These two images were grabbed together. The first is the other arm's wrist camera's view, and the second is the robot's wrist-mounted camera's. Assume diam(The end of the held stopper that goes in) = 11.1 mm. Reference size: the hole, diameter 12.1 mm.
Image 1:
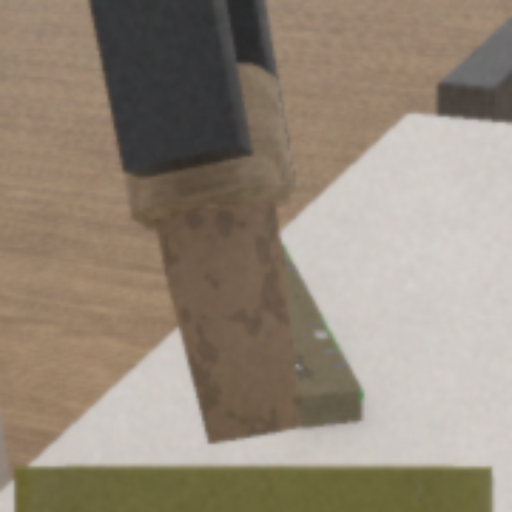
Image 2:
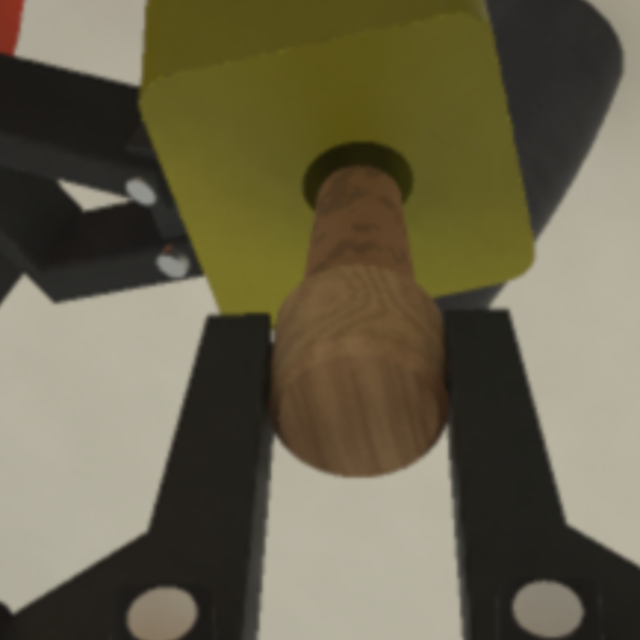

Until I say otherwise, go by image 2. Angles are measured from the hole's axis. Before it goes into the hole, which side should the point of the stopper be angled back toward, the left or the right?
It should be angled back toward the left.
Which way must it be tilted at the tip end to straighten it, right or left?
left
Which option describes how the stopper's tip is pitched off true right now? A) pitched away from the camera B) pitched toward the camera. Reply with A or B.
A
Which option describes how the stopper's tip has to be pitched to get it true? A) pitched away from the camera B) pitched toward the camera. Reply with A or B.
B
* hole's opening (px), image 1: (256, 466)
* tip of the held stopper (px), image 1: (255, 435)
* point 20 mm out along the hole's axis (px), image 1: (257, 252)
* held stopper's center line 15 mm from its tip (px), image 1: (226, 276)
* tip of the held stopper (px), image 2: (359, 201)
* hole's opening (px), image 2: (357, 184)
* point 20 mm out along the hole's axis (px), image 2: (375, 324)
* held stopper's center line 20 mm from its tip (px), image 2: (359, 320)
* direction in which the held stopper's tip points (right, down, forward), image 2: [0.01, -0.44, 0.90]
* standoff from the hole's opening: 2.9 mm
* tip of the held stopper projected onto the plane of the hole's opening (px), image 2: (357, 182)
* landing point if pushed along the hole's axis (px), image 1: (255, 466)
